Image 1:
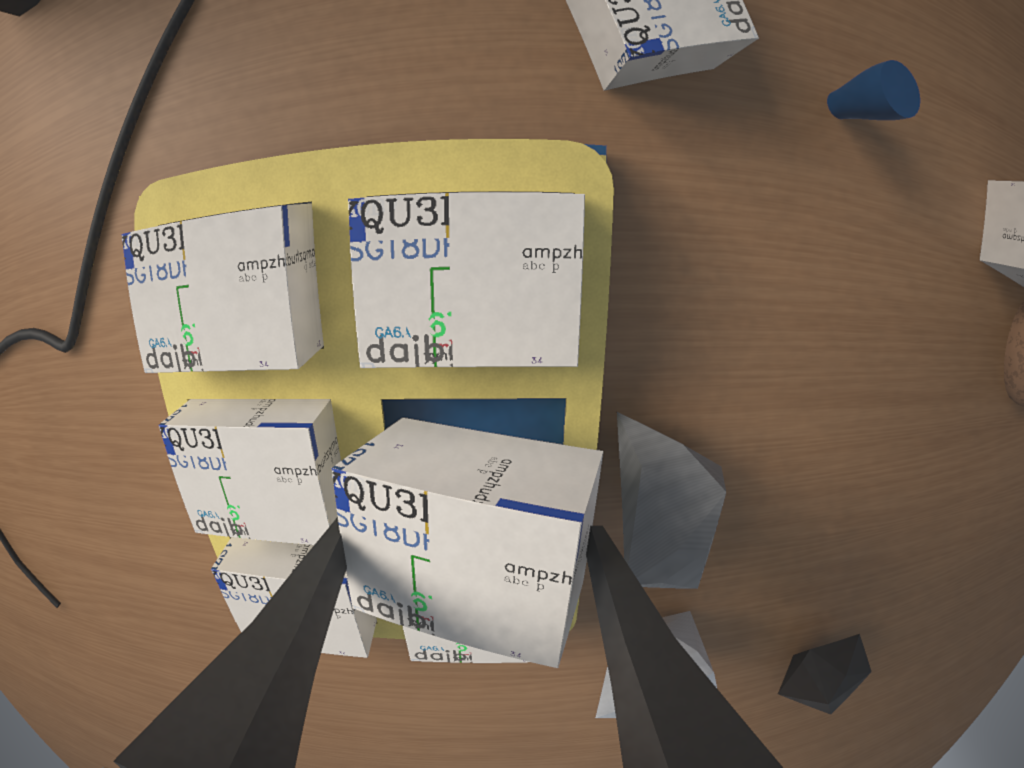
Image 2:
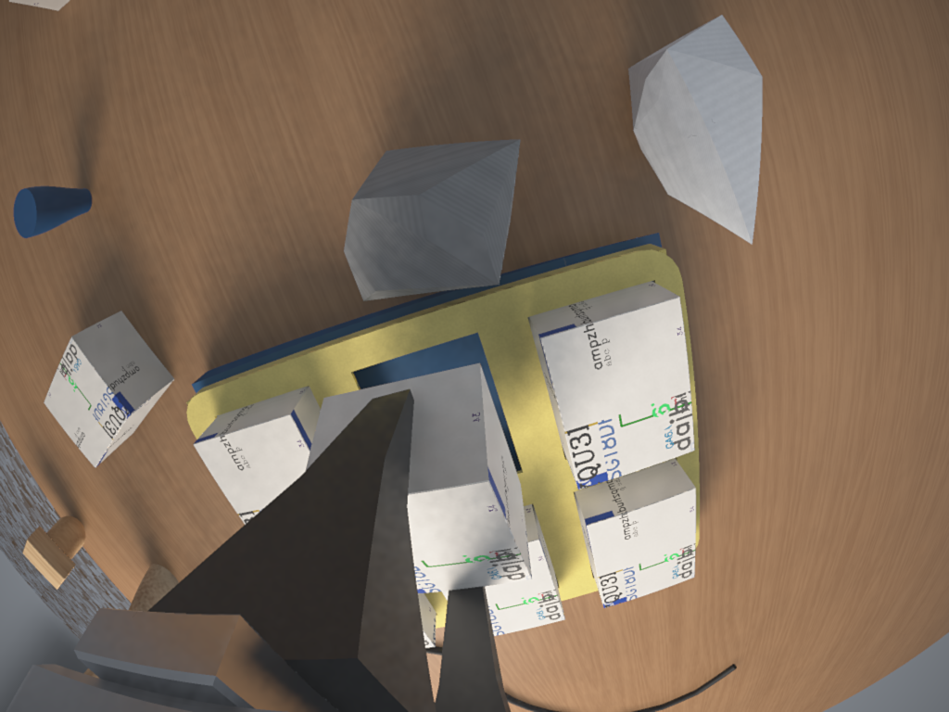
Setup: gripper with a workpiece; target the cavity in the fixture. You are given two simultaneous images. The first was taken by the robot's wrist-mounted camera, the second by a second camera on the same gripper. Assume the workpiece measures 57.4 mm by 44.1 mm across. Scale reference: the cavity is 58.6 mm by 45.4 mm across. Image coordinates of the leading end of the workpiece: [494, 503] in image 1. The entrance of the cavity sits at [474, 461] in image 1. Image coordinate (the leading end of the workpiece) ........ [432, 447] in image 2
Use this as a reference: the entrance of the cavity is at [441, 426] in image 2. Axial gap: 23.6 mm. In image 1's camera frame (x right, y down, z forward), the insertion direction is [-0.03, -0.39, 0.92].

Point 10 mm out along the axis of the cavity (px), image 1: [473, 477]
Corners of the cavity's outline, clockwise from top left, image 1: [380, 398], [567, 397], [559, 514], [395, 514]
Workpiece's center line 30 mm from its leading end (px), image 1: [454, 563]
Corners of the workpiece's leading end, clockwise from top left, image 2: [324, 397], [479, 362], [520, 484], [400, 504]
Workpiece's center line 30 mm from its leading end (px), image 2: [430, 535]
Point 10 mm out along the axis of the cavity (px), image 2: [440, 440]
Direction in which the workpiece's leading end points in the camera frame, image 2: [-0.04, -0.66, 0.75]
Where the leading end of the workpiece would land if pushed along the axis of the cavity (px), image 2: [435, 410]
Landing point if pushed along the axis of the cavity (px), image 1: [494, 461]
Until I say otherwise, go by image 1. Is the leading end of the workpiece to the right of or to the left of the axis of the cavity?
Right
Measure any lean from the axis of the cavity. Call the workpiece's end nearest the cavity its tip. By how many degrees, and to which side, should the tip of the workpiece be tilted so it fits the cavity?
18.5° to the left
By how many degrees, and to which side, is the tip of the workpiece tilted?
18.5° to the right
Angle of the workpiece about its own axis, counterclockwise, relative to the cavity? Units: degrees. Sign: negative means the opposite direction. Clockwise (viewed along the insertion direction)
-2.0
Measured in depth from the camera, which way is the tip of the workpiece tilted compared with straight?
Away from the camera
